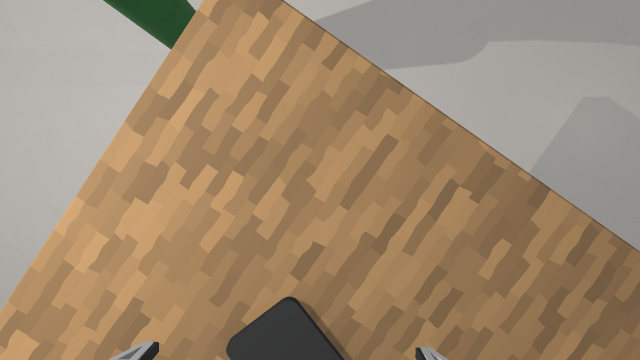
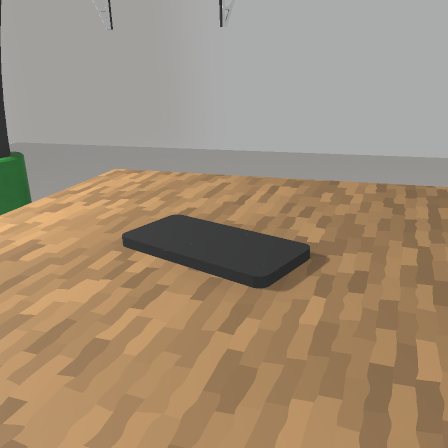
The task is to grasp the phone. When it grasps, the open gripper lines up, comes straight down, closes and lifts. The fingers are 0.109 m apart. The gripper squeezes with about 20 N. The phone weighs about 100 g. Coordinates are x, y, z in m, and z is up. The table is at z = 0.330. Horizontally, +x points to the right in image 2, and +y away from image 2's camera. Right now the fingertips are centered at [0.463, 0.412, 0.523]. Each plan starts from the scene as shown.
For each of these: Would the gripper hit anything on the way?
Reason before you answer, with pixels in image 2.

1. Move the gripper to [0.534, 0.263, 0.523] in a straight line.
Path of the gripper's tip: [167, 28] to [243, 14]
Height above the table: 0.193 m to 0.193 m
Nothing is in the way.
Answer: No.

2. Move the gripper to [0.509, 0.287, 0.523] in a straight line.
Path of the gripper's tip: [167, 28] to [210, 18]
Height above the table: 0.193 m to 0.193 m
Nothing is in the way.
Answer: No.
